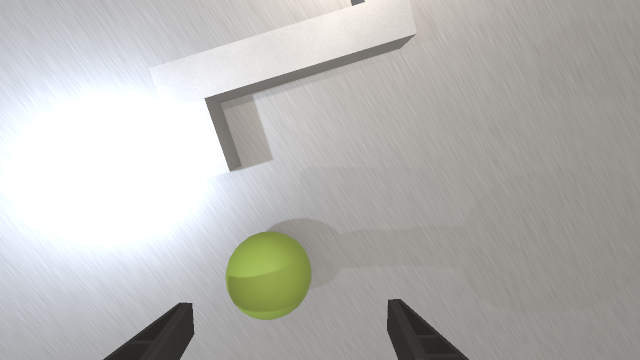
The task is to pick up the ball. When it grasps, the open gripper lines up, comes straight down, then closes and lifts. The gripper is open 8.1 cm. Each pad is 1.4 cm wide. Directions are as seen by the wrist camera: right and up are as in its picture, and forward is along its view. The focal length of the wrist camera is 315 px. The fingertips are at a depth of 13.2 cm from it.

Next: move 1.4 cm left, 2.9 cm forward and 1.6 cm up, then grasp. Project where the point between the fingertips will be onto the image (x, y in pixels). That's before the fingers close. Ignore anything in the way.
(268, 260)

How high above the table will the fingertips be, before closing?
2.3 cm

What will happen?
It's held firmly, and lifts cleanly.
